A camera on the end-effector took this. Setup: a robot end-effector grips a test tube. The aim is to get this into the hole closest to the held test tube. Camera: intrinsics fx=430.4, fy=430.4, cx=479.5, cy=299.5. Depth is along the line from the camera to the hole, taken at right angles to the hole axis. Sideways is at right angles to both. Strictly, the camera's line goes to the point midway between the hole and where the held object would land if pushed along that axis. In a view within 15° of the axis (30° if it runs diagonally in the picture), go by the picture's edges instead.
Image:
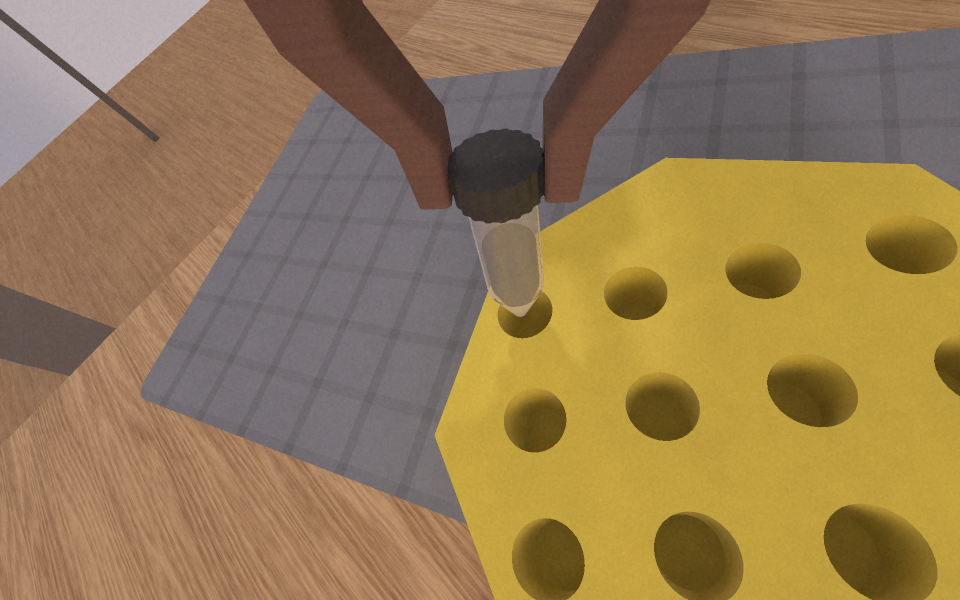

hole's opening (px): x=524, y=312
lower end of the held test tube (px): x=520, y=311
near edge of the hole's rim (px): x=537, y=334
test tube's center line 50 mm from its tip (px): x=505, y=226
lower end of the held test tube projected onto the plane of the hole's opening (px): x=525, y=320
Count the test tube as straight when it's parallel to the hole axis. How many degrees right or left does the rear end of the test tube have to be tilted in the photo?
11° left.
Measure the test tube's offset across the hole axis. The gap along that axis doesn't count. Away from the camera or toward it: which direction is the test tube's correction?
Away from the camera.
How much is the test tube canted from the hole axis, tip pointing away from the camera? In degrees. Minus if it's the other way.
-3
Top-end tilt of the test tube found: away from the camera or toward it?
The top end is tilted 3° away from the camera.
